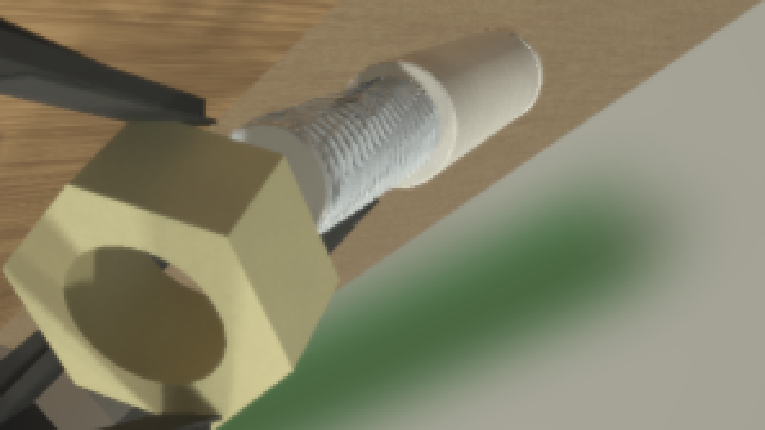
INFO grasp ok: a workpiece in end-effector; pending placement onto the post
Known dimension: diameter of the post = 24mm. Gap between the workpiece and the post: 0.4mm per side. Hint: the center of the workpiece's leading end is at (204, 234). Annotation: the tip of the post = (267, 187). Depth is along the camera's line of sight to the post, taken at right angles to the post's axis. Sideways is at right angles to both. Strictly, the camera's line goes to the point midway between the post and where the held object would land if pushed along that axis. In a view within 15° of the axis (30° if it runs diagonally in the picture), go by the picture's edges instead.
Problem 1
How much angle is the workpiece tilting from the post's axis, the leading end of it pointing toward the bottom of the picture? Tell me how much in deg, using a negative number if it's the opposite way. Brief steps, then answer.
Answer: Leading end at (204, 234)
20 mm back along its center line: (145, 316)
If it were straight, that would be at (132, 271)
The difference has a component of 46.1 px toward the bottom of the picture
At about 7.28 px/mm, that's 46.1 / 7.28 = 6.3 mm
Its rear end leans asin(6.3 / 20) = 18° that way, so its leading end points toward the top of the picture
Final answer: -18

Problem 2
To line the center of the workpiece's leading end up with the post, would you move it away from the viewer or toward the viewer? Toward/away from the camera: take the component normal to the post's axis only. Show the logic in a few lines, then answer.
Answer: Leading end at (204, 234), post at (267, 187)
Gap along the axis ≈ 22.7 mm
Pushed straight on, it lands at (268, 201)
Its miss has a component of 5.2 px away from the viewer
Scale that way ≈ 5.04 px/mm
Offset = 5.2 / 5.04 = 1.0 mm
Final answer: toward

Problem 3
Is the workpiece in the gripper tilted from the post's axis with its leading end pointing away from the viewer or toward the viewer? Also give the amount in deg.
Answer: toward, 8°

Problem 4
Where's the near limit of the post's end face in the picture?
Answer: (317, 162)

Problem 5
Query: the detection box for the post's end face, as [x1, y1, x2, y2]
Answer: [212, 125, 325, 247]

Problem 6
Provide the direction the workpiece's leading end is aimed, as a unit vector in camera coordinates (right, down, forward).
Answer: [0.31, -0.58, 0.75]

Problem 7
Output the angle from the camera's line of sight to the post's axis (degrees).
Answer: 29°

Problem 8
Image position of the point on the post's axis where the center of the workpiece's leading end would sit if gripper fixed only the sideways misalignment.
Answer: (203, 218)
